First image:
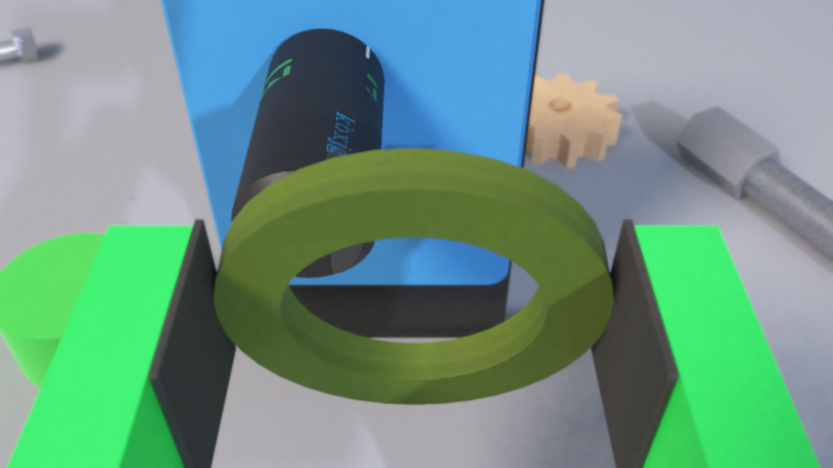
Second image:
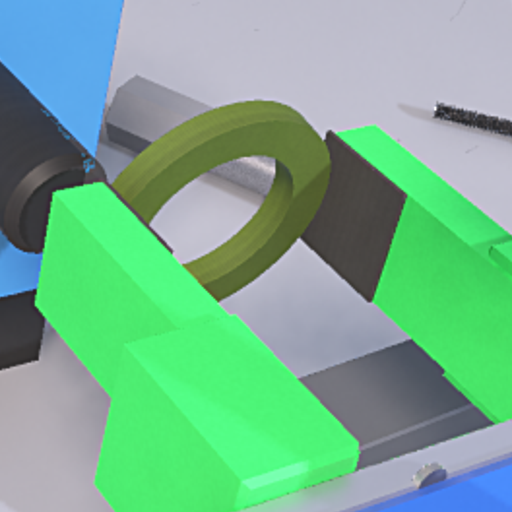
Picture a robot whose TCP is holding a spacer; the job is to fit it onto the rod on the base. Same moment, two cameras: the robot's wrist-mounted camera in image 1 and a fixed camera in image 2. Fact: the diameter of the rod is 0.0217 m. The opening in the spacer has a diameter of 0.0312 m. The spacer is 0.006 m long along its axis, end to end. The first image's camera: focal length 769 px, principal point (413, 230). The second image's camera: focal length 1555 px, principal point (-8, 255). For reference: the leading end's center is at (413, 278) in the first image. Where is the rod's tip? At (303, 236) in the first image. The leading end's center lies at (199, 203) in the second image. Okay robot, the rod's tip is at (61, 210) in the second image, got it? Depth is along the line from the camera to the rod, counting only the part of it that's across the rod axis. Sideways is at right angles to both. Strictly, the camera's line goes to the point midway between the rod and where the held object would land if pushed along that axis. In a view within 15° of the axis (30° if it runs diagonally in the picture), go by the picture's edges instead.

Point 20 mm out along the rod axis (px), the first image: (287, 344)
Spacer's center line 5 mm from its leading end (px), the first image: (413, 313)
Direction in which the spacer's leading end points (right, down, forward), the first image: [0.00, -0.79, 0.62]
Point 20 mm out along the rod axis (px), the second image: (119, 274)
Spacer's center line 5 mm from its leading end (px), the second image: (214, 222)
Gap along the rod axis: 17 mm
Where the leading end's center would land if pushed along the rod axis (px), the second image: (146, 151)
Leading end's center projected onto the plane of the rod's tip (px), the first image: (413, 187)

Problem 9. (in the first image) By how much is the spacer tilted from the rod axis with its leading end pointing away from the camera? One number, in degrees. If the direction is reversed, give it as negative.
-8

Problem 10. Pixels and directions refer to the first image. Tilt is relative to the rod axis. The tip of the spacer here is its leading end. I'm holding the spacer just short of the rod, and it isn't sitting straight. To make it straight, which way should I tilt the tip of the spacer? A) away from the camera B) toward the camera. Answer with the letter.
A

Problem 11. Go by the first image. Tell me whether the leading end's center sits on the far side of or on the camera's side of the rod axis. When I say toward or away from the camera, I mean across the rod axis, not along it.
Camera's side

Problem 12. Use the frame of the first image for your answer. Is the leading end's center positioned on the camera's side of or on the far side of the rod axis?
Camera's side

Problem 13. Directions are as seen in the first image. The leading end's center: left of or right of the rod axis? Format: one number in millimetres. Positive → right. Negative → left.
+15

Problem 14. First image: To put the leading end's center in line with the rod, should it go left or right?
Left

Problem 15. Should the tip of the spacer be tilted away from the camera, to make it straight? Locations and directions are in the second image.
Yes

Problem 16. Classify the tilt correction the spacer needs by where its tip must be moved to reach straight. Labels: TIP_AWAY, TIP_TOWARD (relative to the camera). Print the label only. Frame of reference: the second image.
TIP_AWAY
